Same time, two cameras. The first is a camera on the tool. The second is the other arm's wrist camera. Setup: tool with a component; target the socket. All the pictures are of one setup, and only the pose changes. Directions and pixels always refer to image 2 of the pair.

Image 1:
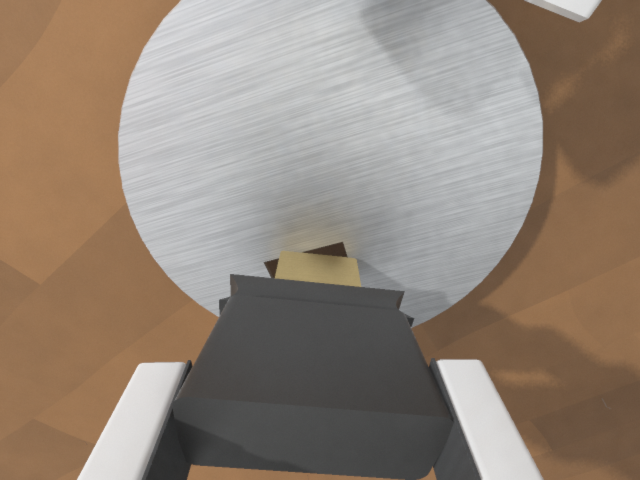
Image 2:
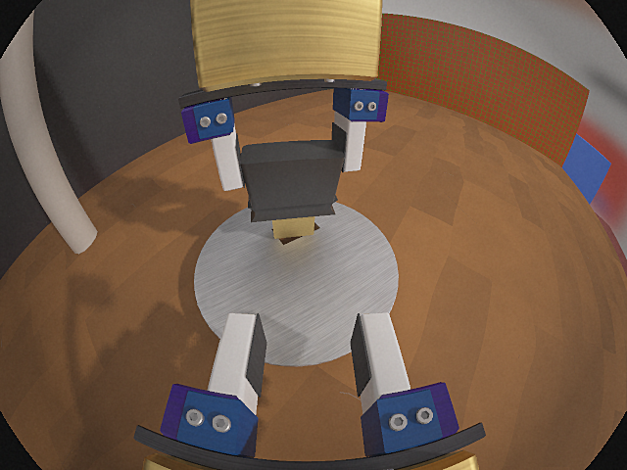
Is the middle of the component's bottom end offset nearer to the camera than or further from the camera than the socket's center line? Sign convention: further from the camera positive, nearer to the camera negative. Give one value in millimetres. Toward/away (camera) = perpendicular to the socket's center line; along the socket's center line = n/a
-1.3

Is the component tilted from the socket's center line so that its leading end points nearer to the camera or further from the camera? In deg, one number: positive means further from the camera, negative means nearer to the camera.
2

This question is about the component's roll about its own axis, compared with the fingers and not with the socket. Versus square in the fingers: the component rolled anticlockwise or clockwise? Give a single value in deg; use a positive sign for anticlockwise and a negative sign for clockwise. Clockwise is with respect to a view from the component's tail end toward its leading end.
-6

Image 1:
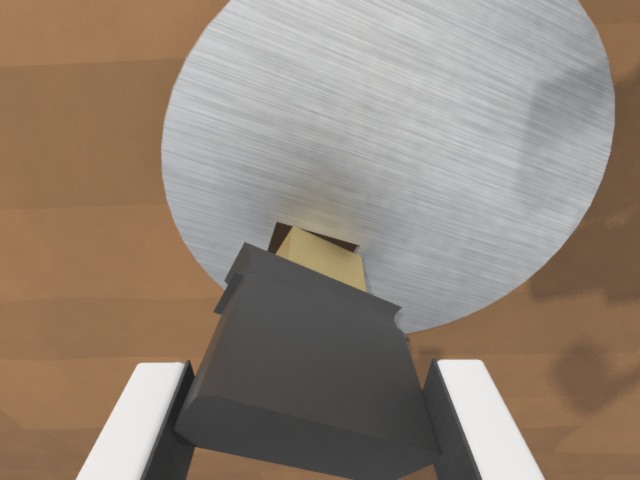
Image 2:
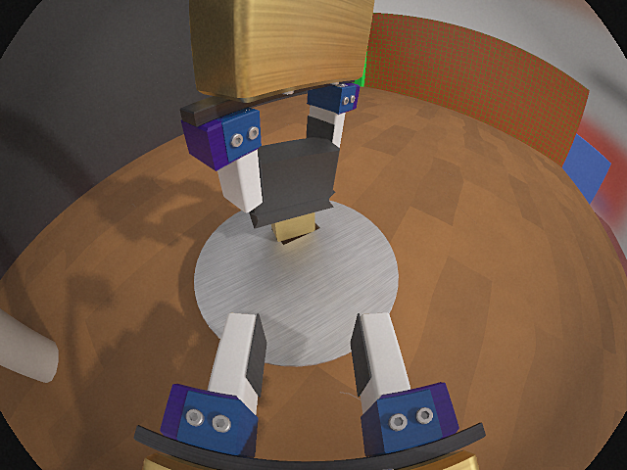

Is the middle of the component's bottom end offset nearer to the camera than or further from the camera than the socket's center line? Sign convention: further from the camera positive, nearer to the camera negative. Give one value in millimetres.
-1.1

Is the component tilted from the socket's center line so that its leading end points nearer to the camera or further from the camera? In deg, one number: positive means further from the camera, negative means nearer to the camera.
0

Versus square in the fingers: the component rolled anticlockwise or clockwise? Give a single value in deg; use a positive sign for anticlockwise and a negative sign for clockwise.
-28

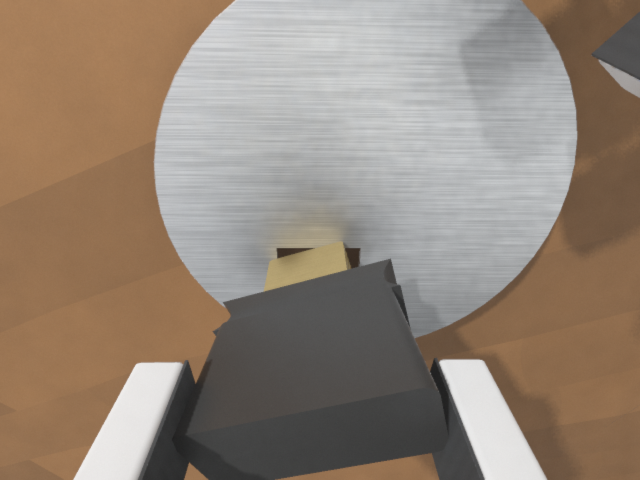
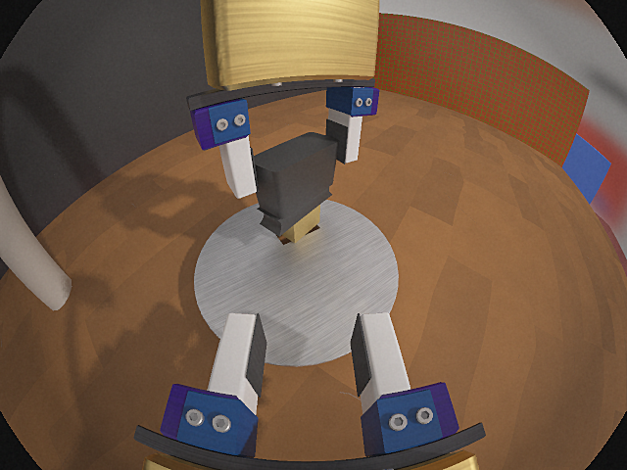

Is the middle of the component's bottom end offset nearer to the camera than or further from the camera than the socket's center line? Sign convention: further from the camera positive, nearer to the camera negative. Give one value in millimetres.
0.1

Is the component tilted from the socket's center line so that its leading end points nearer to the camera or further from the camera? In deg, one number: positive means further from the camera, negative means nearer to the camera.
0

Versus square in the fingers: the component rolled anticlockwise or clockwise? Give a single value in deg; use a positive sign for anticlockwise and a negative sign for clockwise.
18
